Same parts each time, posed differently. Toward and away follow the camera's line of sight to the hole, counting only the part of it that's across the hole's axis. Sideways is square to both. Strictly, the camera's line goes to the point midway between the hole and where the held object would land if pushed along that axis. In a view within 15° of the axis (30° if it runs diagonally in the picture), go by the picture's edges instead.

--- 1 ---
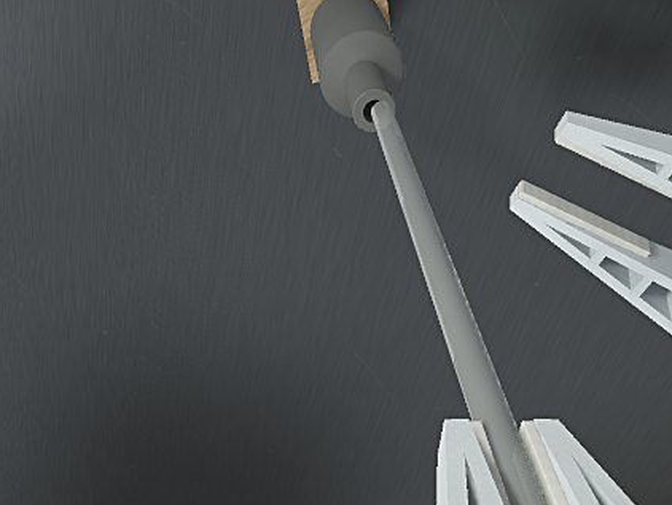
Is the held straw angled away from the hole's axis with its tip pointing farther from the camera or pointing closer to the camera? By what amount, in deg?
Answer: 0°

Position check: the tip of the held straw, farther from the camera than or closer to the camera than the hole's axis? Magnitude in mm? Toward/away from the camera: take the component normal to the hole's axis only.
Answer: closer, 3 mm

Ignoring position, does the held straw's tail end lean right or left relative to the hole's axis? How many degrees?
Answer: 0°

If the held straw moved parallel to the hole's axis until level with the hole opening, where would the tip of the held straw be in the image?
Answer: (377, 98)

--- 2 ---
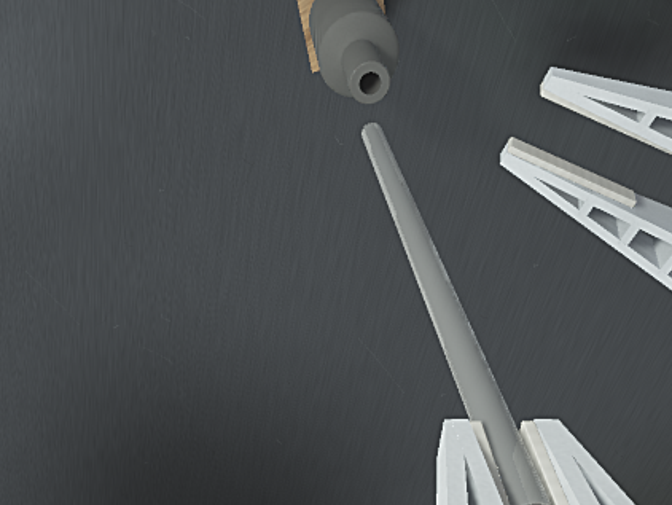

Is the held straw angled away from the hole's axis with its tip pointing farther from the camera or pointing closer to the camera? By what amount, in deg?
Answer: 0°

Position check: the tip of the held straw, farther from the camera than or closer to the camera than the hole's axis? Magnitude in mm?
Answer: farther, 5 mm

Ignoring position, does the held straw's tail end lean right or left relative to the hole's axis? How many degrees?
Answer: right, 1°

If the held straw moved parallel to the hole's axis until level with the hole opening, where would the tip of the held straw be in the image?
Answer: (361, 104)

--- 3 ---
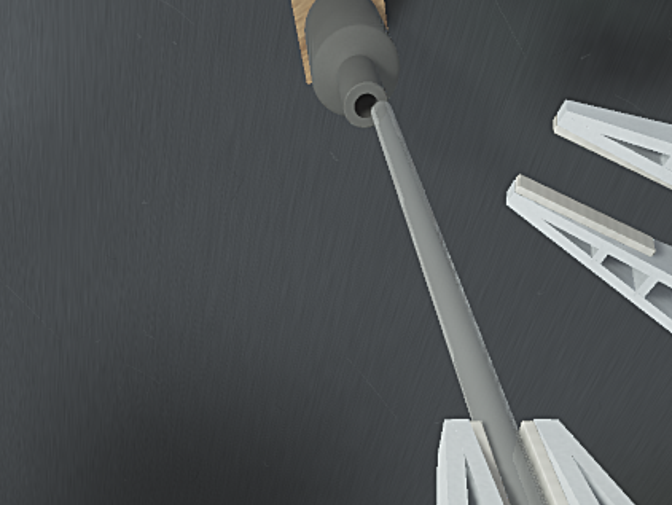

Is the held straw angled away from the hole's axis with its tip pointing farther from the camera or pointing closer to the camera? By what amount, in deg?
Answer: closer, 1°

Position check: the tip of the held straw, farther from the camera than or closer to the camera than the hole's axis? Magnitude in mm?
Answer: farther, 3 mm

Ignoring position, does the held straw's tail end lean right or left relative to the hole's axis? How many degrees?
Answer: 0°

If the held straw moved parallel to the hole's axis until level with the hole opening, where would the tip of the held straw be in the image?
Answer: (381, 109)

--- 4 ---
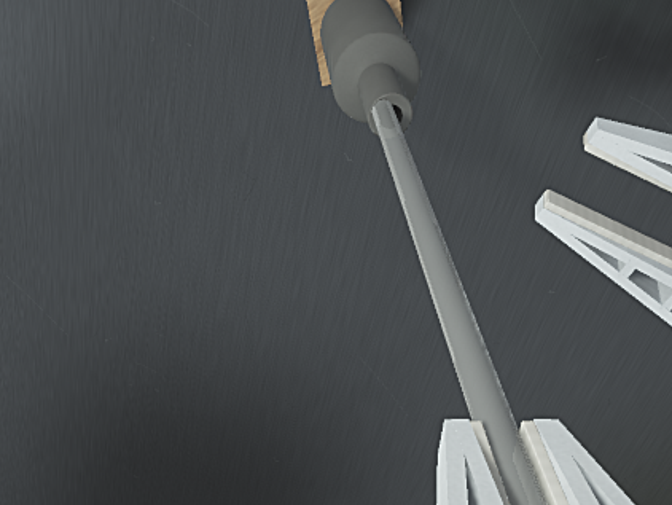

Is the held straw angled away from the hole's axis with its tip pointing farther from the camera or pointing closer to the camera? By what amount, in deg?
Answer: 0°

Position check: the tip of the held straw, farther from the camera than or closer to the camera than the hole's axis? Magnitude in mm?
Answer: closer, 3 mm

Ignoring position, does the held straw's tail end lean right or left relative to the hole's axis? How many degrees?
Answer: 0°

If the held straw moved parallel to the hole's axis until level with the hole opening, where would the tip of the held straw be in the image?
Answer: (382, 110)
